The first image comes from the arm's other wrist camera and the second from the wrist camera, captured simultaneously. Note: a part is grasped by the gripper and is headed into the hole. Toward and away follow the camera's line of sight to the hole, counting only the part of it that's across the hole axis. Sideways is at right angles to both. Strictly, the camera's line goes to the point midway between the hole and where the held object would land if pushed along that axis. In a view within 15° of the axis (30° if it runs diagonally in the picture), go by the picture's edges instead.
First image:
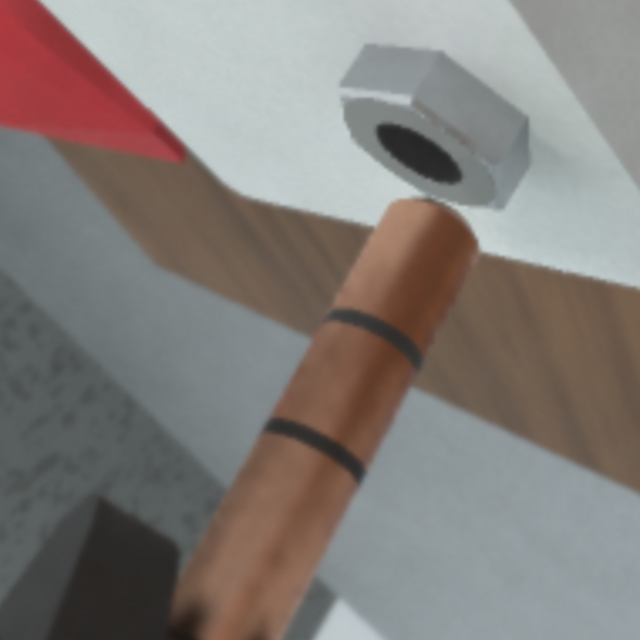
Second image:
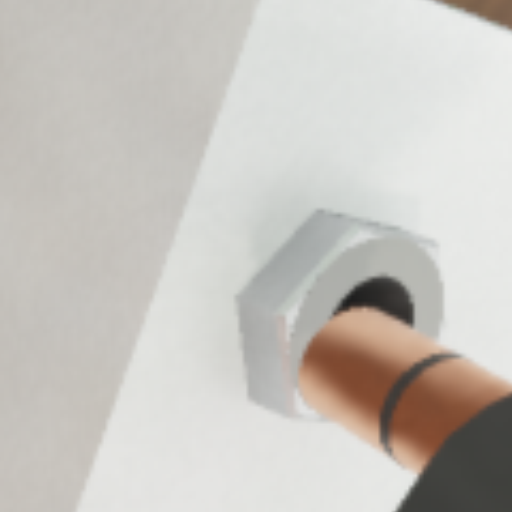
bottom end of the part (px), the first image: (439, 219)
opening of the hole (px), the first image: (418, 153)
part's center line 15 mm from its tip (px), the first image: (328, 426)
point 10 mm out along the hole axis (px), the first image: (341, 277)
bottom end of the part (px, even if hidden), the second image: (343, 357)
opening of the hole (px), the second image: (370, 328)
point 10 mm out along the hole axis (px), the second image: (485, 372)
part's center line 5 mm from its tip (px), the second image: (391, 385)
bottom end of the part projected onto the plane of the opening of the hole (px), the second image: (286, 334)
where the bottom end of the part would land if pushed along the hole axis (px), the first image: (478, 155)
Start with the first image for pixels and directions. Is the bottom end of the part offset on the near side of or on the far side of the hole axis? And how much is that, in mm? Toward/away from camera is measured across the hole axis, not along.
5.2 mm to the near side
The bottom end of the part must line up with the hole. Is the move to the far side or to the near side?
far side
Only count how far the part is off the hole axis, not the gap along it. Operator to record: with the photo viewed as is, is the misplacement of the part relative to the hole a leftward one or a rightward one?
Rightward
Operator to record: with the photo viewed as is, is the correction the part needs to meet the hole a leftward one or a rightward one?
Leftward
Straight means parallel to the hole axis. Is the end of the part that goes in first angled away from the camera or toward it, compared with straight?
away
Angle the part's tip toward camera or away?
toward
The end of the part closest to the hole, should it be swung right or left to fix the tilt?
It should be swung right.
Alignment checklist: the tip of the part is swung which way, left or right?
left
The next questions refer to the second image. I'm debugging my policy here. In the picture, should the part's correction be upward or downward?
Upward
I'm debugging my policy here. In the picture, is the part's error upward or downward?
Downward
